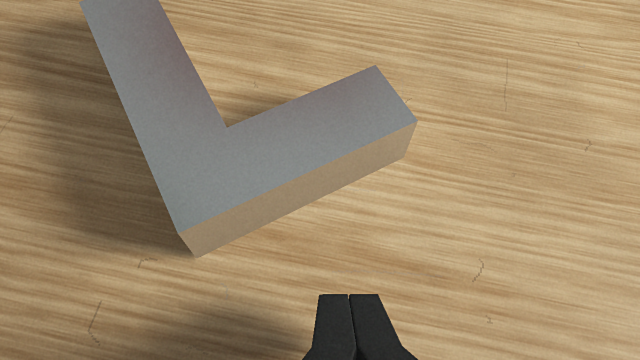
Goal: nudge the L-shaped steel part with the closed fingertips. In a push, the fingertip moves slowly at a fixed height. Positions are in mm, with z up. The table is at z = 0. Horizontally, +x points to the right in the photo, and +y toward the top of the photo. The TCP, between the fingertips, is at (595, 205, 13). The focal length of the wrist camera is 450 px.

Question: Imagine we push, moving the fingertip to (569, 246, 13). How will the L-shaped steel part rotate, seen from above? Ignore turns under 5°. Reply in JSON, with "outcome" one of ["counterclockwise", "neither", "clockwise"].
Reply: {"outcome": "neither"}
